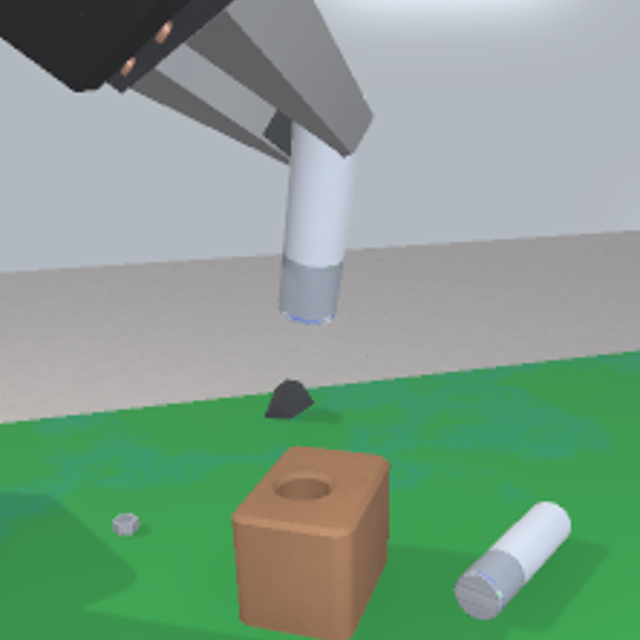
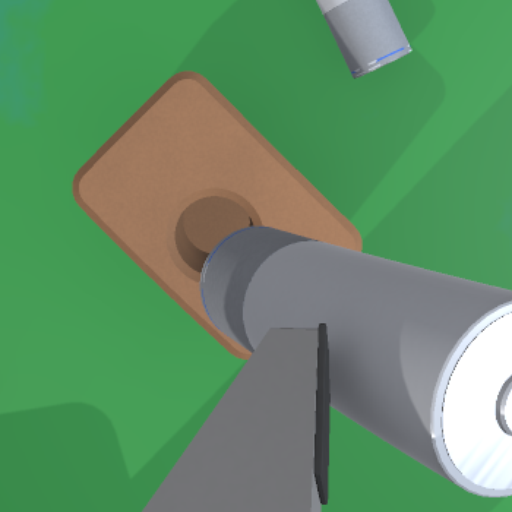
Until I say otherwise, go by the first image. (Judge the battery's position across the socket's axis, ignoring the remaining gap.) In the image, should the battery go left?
Yes
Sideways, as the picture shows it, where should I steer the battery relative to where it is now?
Further left
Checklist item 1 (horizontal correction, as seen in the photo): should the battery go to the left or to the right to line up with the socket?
Left
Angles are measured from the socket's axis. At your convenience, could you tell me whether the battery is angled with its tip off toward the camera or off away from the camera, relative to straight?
Away
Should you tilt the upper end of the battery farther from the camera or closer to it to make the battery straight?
farther
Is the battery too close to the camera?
Yes.
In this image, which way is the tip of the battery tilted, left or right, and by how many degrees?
Left, 7 degrees
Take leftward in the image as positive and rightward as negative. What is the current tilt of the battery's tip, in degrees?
7°
